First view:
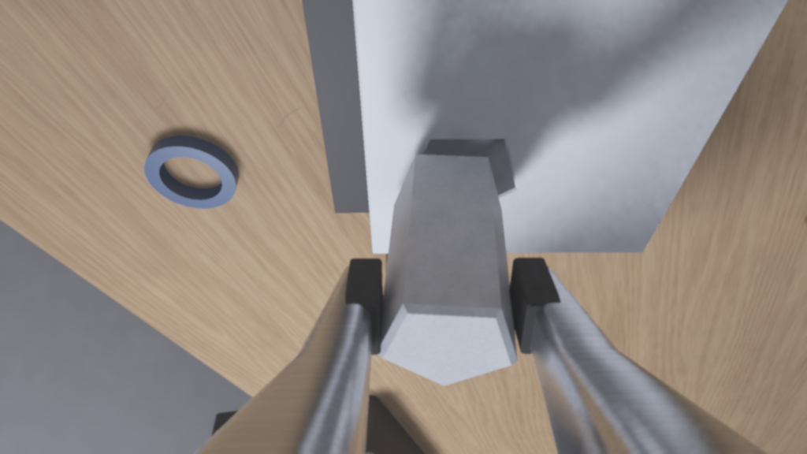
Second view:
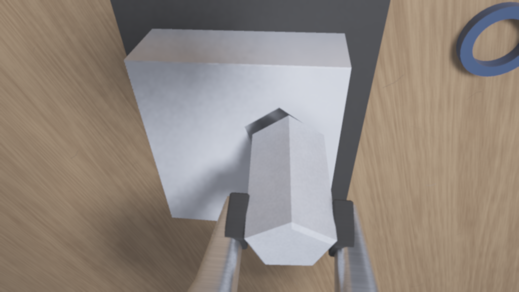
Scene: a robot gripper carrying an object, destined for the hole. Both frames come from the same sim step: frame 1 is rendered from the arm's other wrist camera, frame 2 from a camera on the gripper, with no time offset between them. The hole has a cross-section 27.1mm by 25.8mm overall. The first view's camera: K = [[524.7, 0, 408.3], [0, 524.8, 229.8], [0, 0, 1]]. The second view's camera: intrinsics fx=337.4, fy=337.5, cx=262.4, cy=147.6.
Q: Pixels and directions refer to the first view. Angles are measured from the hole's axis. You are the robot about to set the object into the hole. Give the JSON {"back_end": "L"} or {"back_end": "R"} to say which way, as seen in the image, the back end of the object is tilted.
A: {"back_end": "L"}
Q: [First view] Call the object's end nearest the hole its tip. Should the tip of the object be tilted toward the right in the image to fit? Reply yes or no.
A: no
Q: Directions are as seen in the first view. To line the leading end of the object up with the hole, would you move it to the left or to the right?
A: Right
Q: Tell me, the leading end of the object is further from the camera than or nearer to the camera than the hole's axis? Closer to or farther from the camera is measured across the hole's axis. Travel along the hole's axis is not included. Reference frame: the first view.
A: Further
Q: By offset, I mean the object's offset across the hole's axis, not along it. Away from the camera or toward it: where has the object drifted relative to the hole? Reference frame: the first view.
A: Away from it
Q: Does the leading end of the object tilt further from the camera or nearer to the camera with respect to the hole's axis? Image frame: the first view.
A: Further
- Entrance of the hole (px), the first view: (463, 176)
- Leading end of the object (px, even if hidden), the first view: (448, 191)
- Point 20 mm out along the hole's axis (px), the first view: (470, 240)
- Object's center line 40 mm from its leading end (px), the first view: (448, 325)
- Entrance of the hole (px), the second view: (278, 138)
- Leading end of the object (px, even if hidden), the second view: (287, 140)
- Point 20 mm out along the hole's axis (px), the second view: (274, 173)
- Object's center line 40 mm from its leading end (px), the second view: (289, 233)
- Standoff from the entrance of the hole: 3.2 mm
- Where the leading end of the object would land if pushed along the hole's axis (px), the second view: (288, 135)
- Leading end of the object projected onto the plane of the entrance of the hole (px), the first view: (448, 181)
